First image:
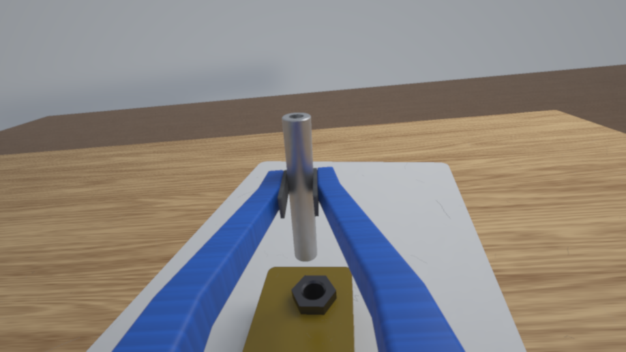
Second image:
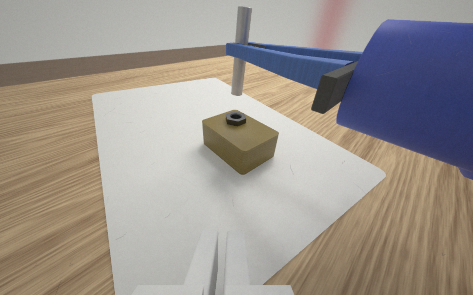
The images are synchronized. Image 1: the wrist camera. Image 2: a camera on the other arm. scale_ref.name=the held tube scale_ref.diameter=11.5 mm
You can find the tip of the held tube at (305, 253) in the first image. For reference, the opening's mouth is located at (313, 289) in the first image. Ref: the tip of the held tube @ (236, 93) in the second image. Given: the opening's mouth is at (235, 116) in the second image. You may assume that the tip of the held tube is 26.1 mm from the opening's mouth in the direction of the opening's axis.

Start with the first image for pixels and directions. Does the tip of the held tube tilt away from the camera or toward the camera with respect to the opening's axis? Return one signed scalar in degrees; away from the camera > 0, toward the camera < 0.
1

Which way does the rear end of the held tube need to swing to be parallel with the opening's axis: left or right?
left

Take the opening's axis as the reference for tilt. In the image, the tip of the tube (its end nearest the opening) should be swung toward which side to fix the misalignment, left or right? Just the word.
right
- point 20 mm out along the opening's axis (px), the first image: (309, 261)
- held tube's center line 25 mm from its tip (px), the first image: (303, 212)
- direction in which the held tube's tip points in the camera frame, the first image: [0.04, 0.89, 0.46]
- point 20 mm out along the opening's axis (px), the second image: (236, 99)
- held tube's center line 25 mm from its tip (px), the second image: (239, 67)
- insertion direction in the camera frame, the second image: [-0.05, 0.80, 0.60]
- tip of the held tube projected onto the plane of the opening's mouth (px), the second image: (235, 116)
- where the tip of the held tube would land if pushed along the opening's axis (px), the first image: (310, 291)
